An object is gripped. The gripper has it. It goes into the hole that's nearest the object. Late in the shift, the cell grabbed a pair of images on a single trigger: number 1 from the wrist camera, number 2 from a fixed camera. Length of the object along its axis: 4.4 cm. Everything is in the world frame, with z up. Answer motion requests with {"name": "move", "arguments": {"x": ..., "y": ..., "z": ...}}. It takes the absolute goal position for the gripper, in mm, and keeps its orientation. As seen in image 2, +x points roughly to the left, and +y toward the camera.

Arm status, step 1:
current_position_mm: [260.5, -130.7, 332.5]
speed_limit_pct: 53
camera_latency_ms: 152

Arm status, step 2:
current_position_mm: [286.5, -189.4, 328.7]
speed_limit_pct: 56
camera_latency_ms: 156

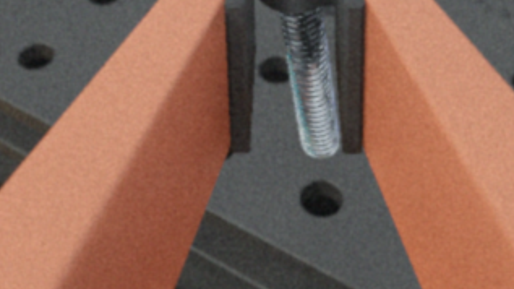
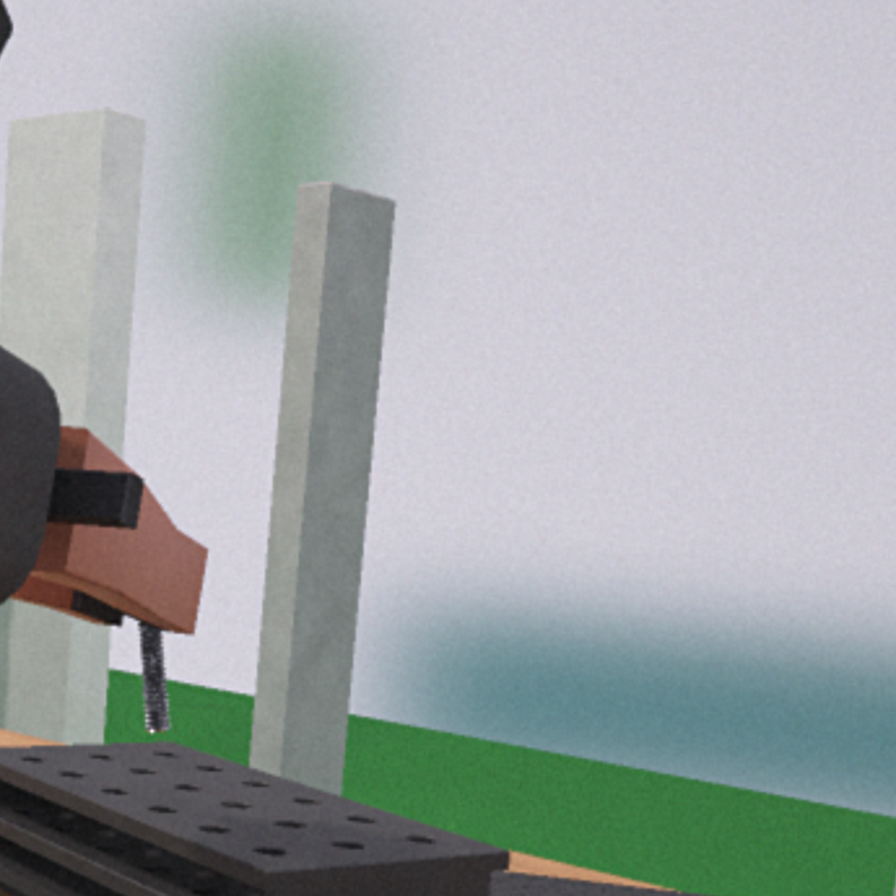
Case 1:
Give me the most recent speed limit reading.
56%

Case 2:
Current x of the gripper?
286.5

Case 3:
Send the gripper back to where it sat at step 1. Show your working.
Now at [286.5, -189.4, 328.7]
Move by [-26.0, 58.7, 3.8]
x: 286.5 - 26.0 = 260.5
y: -189.4 + 58.7 = -130.7
z: 328.7 + 3.8 = 332.5
Answer: {"name": "move", "arguments": {"x": 260.5, "y": -130.7, "z": 332.5}}
